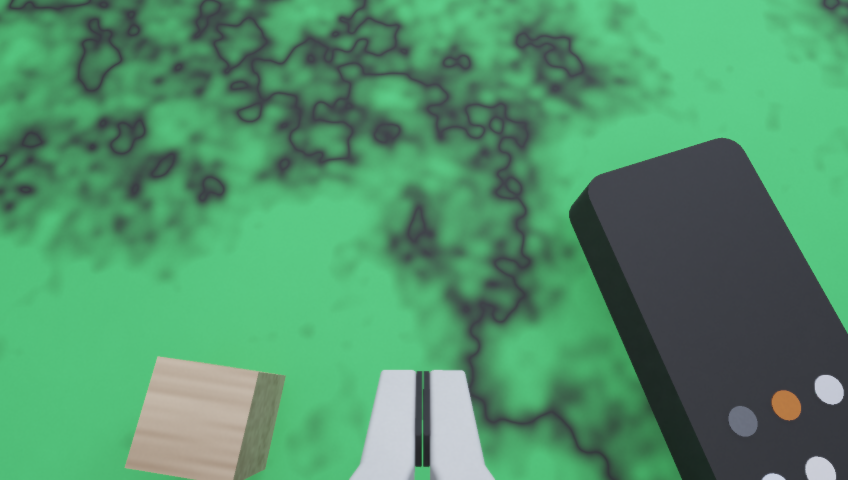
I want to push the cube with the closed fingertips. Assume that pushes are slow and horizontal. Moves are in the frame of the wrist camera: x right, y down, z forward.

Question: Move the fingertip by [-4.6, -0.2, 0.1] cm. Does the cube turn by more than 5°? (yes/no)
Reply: yes
